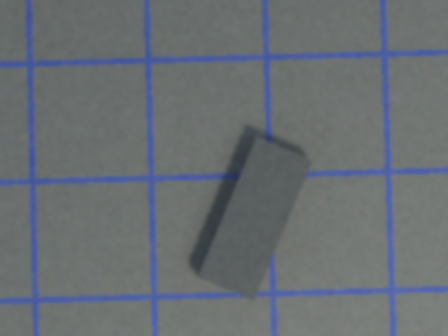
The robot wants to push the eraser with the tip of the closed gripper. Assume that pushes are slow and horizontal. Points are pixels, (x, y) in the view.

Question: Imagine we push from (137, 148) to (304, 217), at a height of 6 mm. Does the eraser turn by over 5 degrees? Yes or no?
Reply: Yes
